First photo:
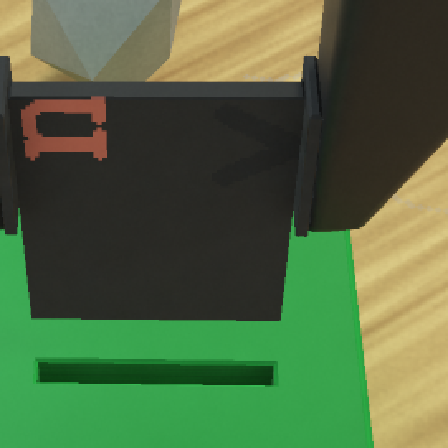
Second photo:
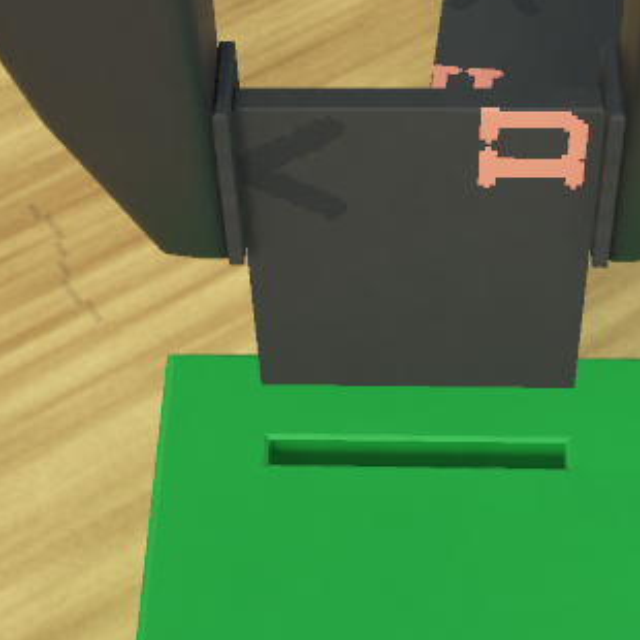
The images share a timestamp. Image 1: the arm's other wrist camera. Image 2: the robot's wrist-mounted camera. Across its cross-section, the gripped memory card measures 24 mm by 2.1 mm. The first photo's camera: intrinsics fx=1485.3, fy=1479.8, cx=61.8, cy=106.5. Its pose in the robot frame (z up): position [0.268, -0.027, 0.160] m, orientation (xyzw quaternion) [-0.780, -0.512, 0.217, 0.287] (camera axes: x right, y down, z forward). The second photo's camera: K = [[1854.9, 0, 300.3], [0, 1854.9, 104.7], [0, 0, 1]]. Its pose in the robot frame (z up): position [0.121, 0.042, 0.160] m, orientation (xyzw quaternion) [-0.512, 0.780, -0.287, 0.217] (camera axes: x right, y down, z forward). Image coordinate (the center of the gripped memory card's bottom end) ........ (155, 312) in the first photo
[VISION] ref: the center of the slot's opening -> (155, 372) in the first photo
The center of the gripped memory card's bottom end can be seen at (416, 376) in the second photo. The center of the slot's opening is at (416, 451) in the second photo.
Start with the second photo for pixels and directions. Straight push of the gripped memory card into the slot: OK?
Yes. It's lined up and straight, so slide it straight in.
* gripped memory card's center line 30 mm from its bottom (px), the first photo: (155, 105)
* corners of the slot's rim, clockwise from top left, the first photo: (37, 360), (274, 363), (275, 384), (36, 380)
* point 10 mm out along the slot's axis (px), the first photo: (155, 317)
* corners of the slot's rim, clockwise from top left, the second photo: (269, 436), (566, 440), (567, 466), (267, 462)
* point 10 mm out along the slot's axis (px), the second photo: (416, 383)
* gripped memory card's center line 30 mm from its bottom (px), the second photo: (417, 118)
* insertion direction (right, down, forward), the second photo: [0.05, 0.67, 0.74]
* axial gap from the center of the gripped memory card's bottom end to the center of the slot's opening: 10.9 mm
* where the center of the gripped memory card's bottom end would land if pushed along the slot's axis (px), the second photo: (416, 451)
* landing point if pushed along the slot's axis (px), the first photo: (155, 372)
